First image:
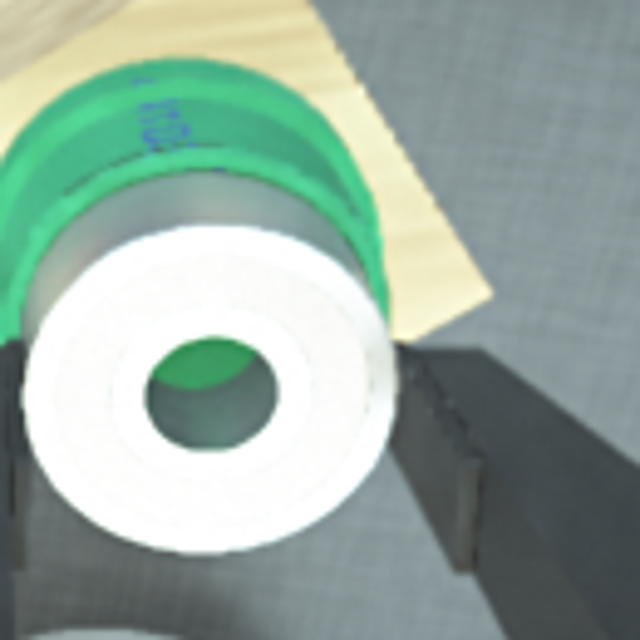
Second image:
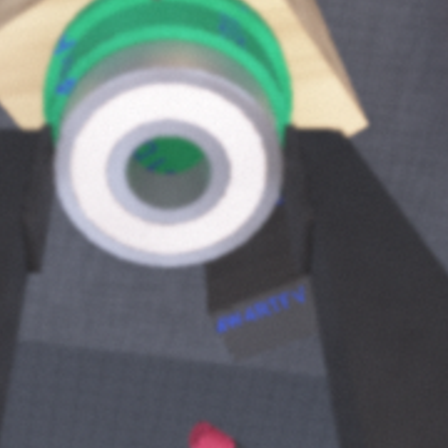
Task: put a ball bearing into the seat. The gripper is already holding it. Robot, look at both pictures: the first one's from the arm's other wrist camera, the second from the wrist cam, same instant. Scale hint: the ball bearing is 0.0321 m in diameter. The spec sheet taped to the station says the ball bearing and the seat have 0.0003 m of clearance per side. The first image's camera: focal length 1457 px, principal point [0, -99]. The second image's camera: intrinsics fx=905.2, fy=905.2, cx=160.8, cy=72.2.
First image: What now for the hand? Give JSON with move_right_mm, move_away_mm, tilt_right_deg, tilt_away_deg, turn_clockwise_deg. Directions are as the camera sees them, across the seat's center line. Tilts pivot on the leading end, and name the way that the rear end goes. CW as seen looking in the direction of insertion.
{"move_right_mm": 0.1, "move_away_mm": -0.1, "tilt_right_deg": 0, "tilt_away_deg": 0, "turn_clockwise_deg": 0}
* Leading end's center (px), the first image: [195, 331]
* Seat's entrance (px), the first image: [196, 328]
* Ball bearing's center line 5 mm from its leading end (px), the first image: [203, 362]
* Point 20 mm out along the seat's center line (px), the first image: [232, 471]
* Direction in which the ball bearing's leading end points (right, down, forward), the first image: [-0.01, -0.28, 0.96]
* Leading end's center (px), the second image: [168, 139]
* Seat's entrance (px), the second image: [167, 139]
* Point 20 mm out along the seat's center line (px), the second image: [167, 215]
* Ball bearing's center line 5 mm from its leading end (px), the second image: [168, 156]
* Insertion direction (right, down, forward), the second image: [0.01, -0.42, 0.91]
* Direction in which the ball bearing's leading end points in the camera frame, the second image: [0.00, -0.42, 0.91]
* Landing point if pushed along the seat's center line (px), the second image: [168, 138]
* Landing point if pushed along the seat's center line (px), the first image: [195, 329]
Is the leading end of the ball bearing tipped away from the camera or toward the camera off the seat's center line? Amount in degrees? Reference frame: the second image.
0.0°
